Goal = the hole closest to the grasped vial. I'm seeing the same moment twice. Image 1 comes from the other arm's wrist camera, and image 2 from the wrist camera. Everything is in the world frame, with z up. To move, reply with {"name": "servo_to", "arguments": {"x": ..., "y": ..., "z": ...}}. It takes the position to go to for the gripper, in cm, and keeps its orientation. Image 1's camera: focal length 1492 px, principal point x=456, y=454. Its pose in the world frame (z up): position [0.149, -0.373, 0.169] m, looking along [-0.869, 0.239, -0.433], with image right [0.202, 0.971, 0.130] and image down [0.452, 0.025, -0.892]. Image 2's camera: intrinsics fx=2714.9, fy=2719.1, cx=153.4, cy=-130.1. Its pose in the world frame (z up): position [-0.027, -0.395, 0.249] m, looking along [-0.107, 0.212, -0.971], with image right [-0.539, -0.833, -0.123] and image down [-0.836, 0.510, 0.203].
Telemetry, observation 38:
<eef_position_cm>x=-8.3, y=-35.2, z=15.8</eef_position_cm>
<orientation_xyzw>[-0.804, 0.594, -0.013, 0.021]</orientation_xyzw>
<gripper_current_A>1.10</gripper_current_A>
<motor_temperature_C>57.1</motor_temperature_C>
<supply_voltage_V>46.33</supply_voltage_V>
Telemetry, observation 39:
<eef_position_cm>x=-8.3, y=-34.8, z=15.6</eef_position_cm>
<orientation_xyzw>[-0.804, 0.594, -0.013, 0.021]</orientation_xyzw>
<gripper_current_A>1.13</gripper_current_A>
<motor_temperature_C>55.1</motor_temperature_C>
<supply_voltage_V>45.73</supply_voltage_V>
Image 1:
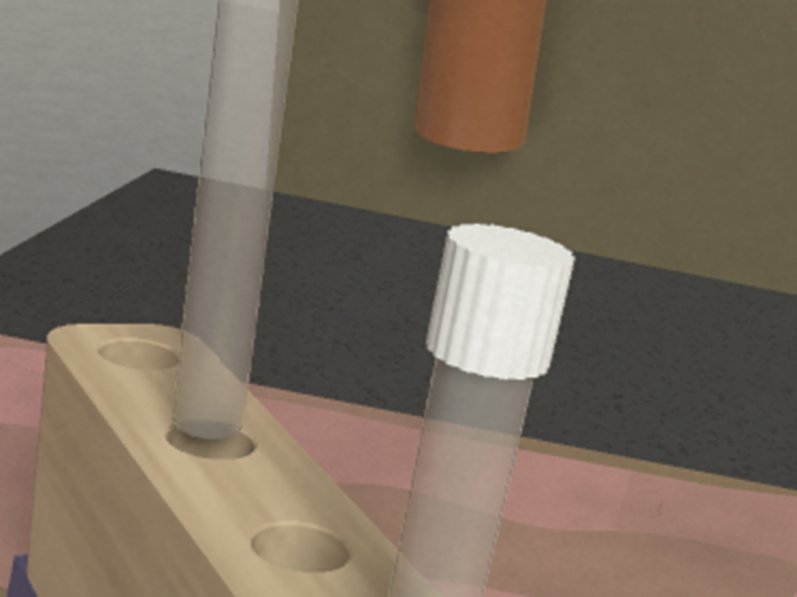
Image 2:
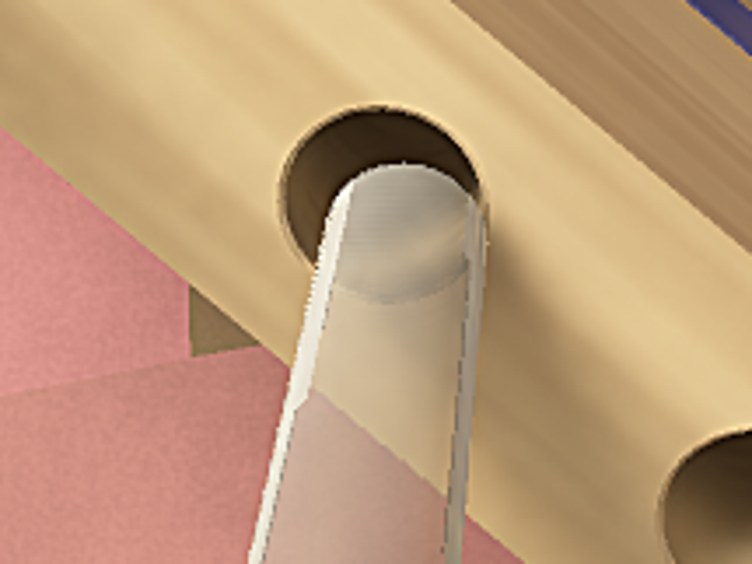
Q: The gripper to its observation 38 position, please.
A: {"name": "servo_to", "arguments": {"x": -8.3, "y": -35.2, "z": 15.8}}
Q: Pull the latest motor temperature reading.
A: 55.1 C
